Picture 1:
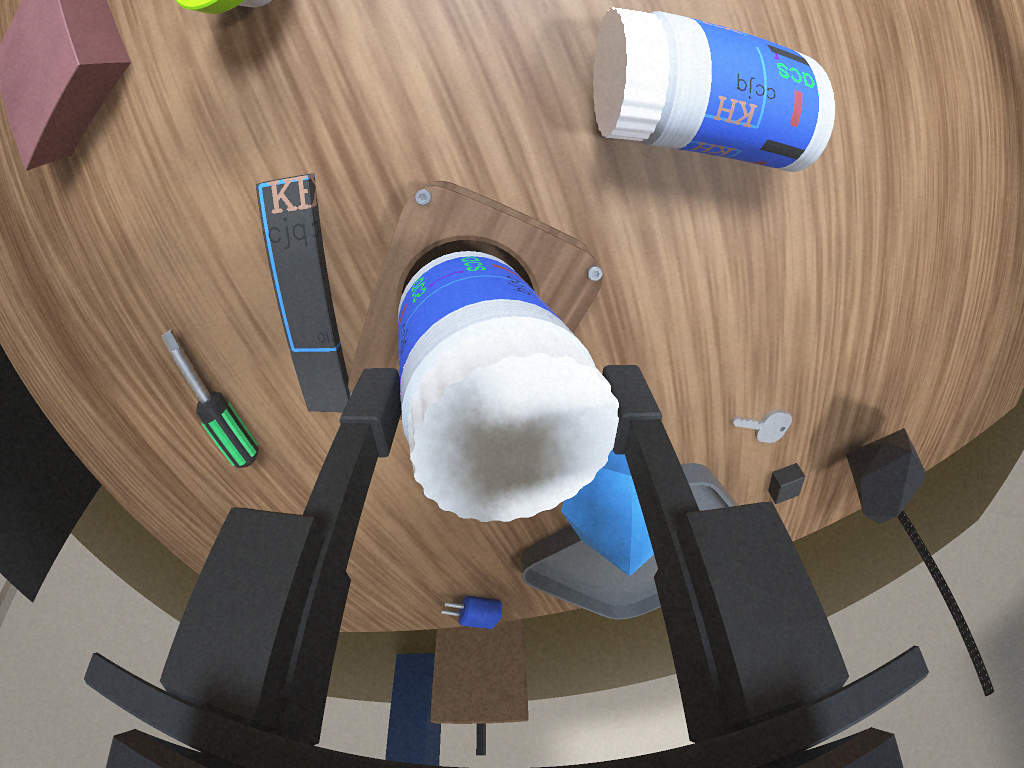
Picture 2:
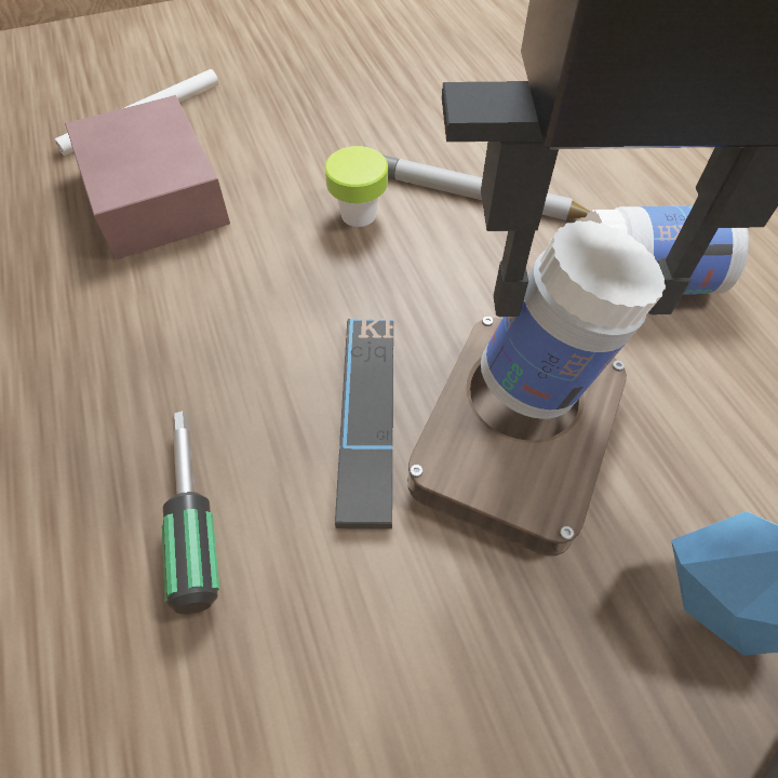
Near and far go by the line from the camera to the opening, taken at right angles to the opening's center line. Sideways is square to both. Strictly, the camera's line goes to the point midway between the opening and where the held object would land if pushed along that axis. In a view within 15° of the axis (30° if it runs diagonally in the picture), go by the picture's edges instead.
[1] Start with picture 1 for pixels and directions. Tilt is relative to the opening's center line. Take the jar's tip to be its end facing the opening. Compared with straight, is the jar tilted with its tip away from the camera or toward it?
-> It's tilted with its tip away from the camera.

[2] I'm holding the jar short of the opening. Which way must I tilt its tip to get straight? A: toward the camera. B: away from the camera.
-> A

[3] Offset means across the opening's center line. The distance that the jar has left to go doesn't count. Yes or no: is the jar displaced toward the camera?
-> Yes

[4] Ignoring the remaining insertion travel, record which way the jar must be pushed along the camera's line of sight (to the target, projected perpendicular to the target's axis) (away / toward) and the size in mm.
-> Away, 1.1 mm

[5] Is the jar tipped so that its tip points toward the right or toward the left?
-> Its tip points toward the left.
